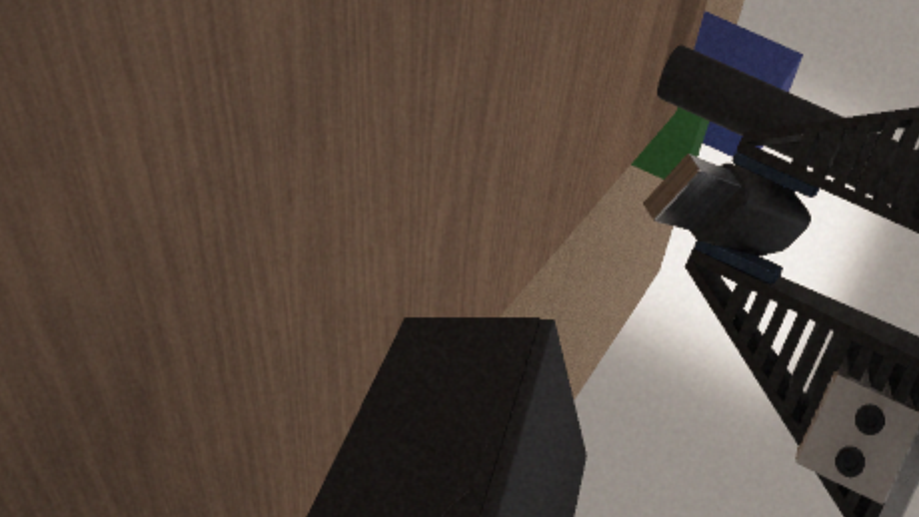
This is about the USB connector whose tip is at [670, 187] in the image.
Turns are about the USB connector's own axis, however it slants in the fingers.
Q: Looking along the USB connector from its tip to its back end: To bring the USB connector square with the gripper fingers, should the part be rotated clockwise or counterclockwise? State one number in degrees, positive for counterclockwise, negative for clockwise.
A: 23.6

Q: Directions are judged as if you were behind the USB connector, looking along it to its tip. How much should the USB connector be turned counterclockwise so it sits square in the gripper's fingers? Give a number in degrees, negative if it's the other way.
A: -23.6

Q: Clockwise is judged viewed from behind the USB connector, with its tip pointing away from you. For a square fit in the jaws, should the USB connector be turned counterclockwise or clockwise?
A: Clockwise
